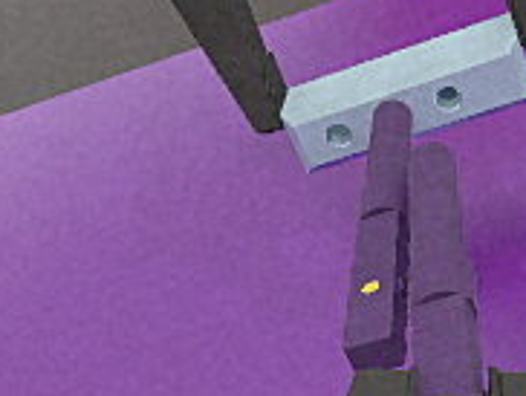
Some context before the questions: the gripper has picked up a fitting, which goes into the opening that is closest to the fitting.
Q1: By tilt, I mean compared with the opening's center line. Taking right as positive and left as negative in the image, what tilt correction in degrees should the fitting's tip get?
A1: 2.1°
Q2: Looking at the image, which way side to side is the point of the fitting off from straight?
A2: Left
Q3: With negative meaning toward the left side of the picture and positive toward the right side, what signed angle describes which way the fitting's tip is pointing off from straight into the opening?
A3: -2.1°
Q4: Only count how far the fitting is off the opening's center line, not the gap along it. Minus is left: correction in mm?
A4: 3.5 mm
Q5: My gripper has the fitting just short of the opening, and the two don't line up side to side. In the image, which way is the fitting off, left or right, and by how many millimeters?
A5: Left, 3.5 mm
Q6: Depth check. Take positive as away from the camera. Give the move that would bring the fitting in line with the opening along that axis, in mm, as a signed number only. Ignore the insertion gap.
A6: +3.1
